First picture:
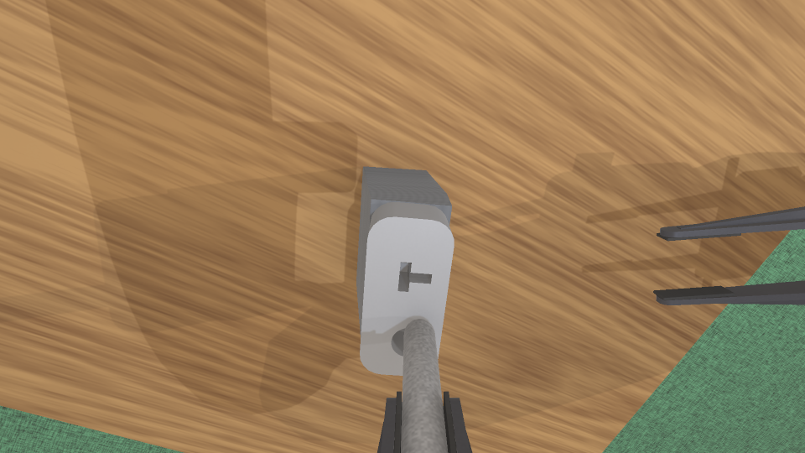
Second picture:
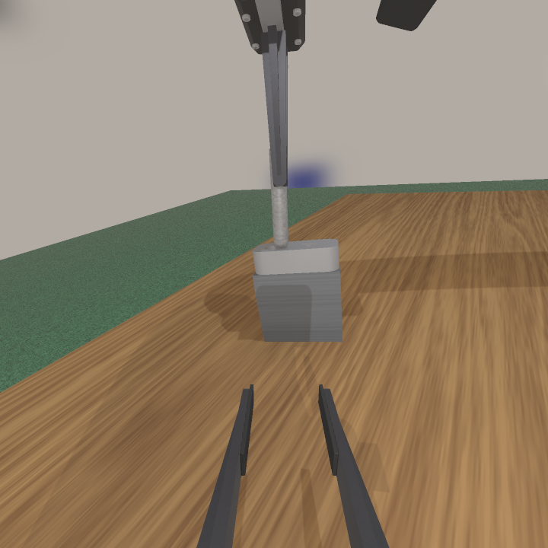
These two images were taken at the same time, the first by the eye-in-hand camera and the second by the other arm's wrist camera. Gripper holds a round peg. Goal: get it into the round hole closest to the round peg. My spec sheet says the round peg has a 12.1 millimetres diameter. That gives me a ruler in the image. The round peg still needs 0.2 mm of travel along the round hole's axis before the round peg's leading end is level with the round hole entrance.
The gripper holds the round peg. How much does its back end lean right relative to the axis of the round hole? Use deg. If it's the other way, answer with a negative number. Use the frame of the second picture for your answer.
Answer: +4
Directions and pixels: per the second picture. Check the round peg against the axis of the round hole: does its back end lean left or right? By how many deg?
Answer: 4° right
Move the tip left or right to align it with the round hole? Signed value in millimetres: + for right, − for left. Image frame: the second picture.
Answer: -6.9
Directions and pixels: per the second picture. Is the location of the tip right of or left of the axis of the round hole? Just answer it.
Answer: Right
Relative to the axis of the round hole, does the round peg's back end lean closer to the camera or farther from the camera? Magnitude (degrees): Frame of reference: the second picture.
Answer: 1° farther
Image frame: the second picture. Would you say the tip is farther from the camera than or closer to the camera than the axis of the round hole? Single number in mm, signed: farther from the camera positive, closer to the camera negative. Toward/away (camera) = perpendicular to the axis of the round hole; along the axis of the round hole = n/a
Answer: -5.3
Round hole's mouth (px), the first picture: [408, 342]
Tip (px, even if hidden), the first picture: [419, 326]
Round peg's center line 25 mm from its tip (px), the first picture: [420, 364]
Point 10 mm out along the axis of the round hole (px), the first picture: [408, 358]
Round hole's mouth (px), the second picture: [272, 247]
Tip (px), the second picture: [281, 247]
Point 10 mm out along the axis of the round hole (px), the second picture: [271, 235]
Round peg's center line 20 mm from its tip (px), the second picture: [280, 222]
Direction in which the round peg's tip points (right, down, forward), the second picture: [0.05, 0.95, 0.30]
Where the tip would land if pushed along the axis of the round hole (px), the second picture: [281, 247]
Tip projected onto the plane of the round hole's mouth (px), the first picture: [419, 326]
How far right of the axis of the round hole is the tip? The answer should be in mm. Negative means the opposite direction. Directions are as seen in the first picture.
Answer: +4.9
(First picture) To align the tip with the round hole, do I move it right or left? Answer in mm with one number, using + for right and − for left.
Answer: -4.9
